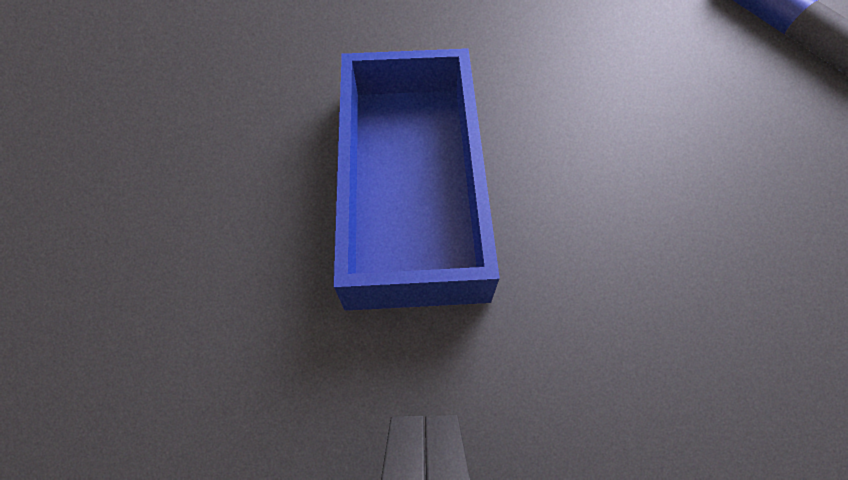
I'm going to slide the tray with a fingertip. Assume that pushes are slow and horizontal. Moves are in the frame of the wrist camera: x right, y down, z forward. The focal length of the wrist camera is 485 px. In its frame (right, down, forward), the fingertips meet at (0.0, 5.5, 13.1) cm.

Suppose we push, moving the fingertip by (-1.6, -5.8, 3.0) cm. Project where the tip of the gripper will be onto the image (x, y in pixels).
(376, 230)

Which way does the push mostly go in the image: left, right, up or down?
up

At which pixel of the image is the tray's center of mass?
(411, 174)

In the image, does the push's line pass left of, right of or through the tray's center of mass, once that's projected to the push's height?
Left of it

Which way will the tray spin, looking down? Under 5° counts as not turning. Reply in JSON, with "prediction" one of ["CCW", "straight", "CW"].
{"prediction": "CW"}

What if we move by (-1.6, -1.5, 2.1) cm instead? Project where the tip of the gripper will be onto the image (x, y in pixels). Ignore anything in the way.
(372, 365)
